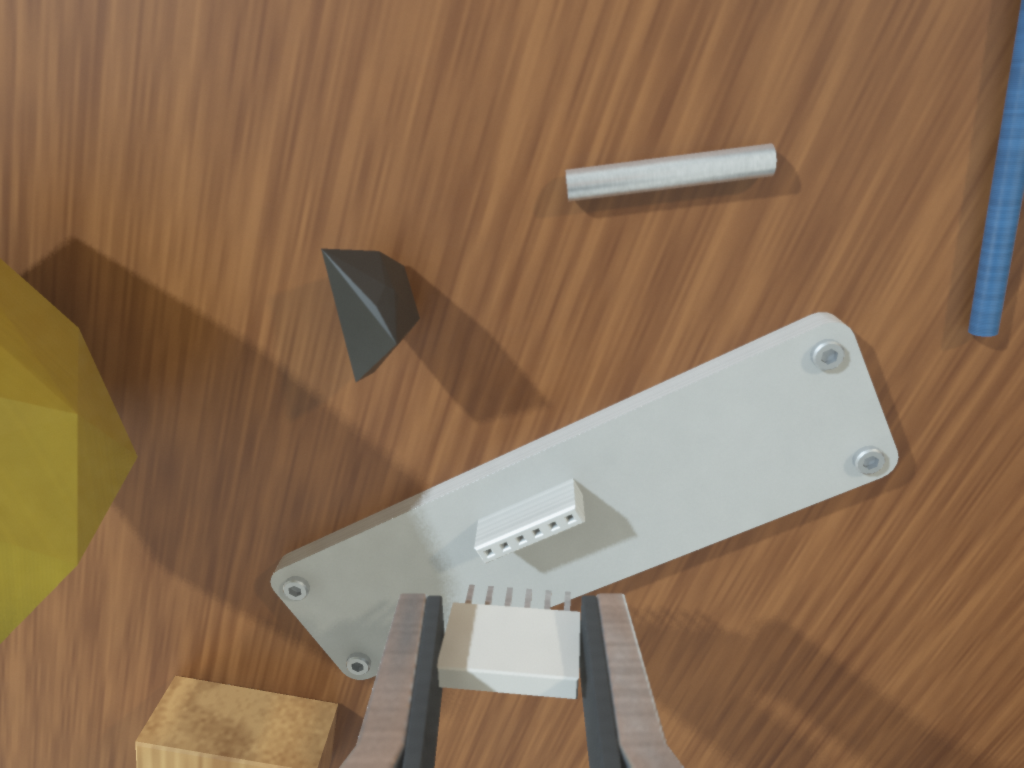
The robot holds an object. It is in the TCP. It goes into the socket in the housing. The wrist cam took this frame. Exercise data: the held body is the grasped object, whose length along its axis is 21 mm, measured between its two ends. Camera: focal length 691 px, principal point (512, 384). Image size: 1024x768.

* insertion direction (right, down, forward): [0.04, -0.41, 0.91]
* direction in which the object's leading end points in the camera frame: [0.10, -0.41, 0.90]
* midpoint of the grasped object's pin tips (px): (519, 590)

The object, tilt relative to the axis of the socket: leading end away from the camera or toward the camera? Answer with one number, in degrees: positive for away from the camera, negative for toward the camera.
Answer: -1
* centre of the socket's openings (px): (528, 536)

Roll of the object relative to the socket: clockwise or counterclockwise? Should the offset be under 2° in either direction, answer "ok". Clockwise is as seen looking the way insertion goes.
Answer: clockwise
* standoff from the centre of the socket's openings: 9.0 mm

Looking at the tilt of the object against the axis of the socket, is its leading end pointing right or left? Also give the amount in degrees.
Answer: right, 4°

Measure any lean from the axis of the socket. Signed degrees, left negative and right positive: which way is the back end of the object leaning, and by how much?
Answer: -4°
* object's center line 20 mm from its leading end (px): (507, 678)
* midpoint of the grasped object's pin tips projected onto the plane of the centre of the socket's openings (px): (521, 558)

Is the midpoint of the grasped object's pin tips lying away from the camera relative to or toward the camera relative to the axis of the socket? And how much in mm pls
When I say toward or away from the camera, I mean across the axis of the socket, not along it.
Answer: away, 5.4 mm

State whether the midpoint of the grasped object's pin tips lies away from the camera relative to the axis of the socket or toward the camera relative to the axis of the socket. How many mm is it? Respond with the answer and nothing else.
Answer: away, 5.4 mm
